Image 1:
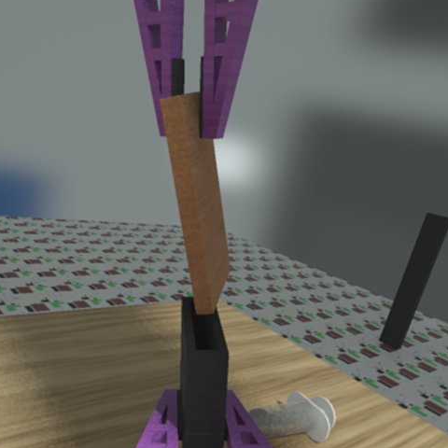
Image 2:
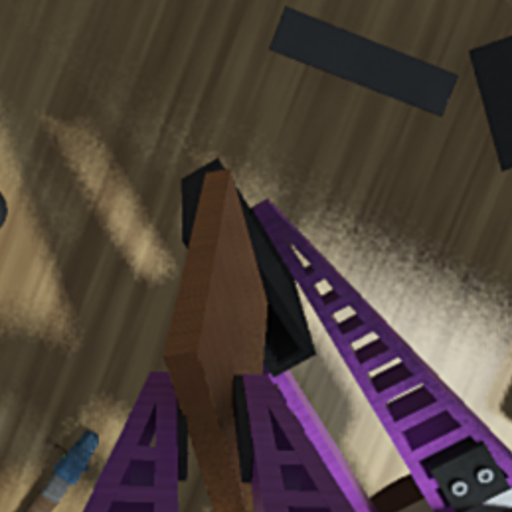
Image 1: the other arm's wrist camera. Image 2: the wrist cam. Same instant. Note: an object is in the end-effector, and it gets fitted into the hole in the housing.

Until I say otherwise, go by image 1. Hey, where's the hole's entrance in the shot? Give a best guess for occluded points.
[202, 320]

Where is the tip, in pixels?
[215, 290]

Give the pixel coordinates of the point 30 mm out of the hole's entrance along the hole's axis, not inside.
[205, 234]

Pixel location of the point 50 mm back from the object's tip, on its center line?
[194, 153]

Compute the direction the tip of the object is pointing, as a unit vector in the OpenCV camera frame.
[0.17, 0.91, 0.37]

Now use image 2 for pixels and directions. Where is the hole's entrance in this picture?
[250, 299]

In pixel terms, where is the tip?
[237, 239]

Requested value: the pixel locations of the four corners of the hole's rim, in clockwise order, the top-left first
[199, 245], [222, 232], [300, 351], [277, 363]

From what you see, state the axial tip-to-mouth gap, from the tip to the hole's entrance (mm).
4 mm

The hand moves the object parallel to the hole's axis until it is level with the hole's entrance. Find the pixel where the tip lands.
[236, 232]

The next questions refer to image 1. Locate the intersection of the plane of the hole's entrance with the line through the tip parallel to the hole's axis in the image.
[214, 301]

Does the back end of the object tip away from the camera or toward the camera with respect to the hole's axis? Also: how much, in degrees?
Toward, 3.5°

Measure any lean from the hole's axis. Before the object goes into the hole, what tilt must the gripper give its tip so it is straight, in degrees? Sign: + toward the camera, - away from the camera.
+3.5°

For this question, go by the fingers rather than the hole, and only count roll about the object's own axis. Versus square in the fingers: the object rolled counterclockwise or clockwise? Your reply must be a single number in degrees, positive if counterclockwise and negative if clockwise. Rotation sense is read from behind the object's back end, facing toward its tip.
17.4

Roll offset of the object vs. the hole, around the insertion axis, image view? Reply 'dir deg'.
cw 17.2

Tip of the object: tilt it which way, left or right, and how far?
10.0° to the left

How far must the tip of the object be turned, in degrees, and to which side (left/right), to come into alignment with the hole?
10.0 degrees, left

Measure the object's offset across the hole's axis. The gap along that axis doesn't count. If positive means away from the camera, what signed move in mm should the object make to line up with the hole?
-17 mm

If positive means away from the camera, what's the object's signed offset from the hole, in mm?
+17 mm
